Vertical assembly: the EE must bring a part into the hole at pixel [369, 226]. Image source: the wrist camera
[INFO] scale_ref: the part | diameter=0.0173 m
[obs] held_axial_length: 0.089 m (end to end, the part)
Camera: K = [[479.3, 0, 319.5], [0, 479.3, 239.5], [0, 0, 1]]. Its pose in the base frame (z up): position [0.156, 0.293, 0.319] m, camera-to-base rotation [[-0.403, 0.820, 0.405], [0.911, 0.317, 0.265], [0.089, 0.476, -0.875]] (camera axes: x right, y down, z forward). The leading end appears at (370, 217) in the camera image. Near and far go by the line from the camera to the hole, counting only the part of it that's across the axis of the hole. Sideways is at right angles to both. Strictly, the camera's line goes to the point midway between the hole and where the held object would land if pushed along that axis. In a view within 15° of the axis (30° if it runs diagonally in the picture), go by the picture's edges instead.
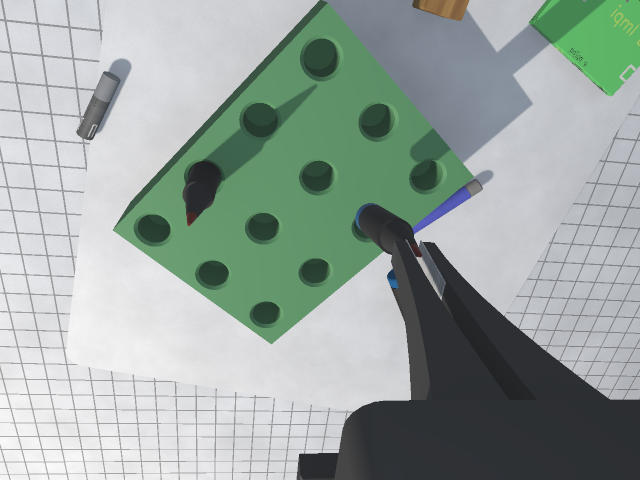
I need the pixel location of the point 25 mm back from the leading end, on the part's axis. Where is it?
(380, 225)
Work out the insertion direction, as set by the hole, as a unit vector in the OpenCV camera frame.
[-0.09, -0.48, 0.88]
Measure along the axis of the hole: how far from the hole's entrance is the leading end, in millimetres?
31.8 mm
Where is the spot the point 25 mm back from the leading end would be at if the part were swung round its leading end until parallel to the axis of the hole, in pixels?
(378, 238)
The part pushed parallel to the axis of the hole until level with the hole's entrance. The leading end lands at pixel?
(360, 195)
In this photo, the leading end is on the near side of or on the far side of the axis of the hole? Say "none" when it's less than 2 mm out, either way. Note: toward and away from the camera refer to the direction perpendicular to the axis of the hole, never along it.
Near side
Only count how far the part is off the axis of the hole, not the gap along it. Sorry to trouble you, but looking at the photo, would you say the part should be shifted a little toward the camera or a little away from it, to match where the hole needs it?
away
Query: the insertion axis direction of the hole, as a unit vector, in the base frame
[0.00, 0.00, -1.00]
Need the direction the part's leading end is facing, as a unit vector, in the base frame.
[0.27, 0.08, -0.96]
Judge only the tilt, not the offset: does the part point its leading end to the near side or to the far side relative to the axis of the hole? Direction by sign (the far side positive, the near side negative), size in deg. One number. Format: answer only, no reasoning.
14
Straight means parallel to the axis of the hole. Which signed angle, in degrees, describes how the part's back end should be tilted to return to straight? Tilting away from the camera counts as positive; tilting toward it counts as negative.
+14°
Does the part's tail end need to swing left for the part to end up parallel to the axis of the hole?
Yes
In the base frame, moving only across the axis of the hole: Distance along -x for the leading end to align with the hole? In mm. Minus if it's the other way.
-17.5
